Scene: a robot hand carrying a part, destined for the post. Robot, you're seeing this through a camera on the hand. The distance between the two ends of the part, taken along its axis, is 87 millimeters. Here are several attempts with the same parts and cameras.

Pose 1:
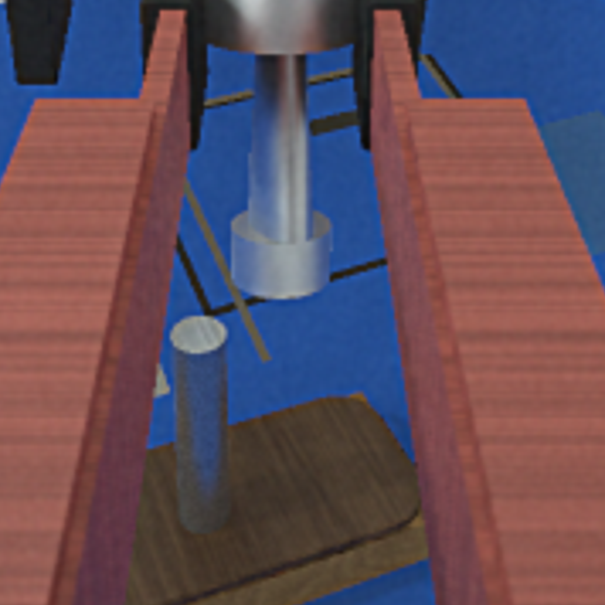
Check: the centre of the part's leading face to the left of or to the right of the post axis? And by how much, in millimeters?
Right, 13.6 mm

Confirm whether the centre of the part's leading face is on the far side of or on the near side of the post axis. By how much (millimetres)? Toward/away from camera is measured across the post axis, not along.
Near side, 0.7 mm

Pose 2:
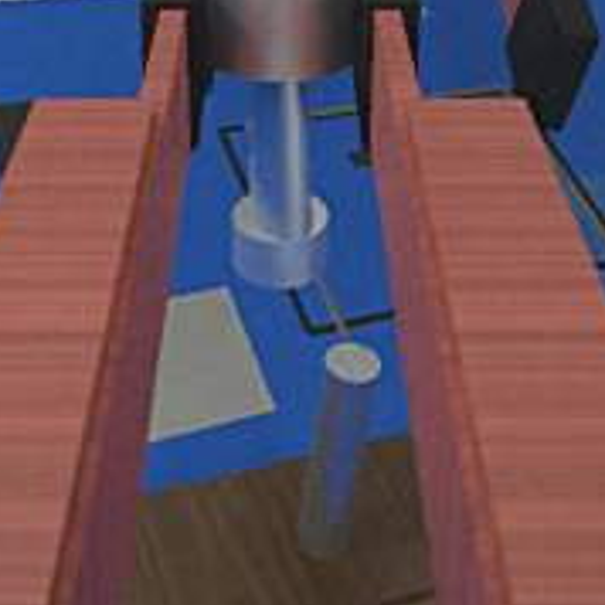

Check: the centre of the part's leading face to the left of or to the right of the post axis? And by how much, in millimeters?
Left, 14.4 mm

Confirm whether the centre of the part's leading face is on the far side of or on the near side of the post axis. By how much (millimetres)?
Far side, 9.0 mm

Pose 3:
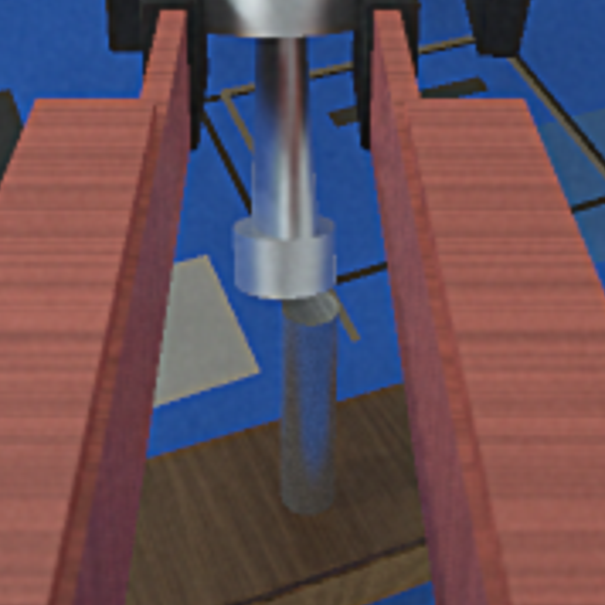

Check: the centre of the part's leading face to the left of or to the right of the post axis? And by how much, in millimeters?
Left, 3.9 mm

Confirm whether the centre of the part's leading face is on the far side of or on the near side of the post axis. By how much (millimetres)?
Near side, 0.7 mm
